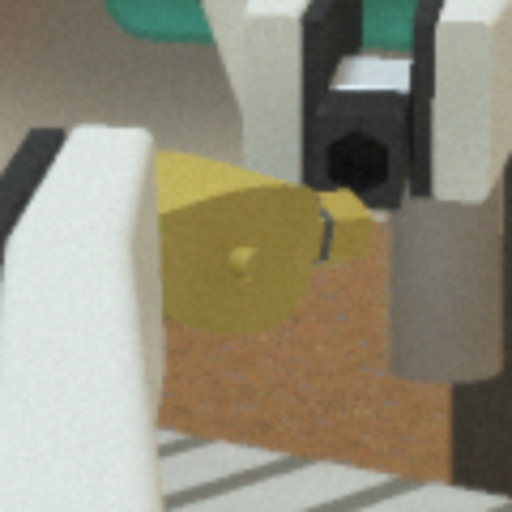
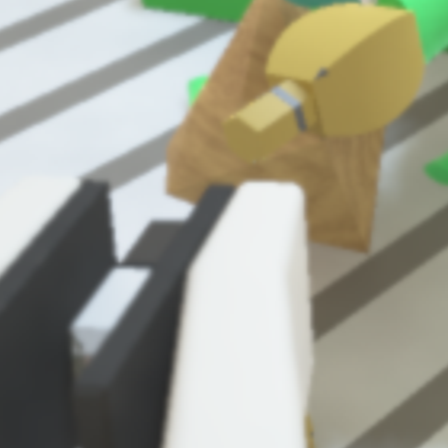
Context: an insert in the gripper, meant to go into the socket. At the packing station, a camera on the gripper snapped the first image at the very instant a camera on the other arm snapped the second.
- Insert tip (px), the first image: (345, 227)
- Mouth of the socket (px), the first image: (357, 163)
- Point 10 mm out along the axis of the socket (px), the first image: (346, 194)
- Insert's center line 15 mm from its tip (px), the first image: (231, 238)
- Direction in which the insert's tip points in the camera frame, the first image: [0.52, -0.03, 0.85]
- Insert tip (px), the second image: (243, 140)
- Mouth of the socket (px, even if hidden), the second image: (197, 265)
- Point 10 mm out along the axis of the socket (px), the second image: (223, 223)
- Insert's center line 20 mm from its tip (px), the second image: (357, 61)
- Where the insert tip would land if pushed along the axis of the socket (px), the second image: (176, 239)
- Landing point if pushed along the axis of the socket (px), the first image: (376, 137)

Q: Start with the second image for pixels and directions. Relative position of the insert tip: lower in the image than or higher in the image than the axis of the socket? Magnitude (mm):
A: 2.7 mm higher

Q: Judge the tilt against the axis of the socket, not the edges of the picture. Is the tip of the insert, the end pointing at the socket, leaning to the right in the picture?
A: No

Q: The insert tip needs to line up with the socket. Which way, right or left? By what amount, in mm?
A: 1.7 mm right

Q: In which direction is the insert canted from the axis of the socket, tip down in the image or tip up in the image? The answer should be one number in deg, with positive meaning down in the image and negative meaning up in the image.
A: 11

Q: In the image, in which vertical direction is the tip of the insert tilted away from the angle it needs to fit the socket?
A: Down

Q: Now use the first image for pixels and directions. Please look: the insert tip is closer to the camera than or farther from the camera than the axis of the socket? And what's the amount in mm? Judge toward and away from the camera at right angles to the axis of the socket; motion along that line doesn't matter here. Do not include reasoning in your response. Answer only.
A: 3.1 mm closer
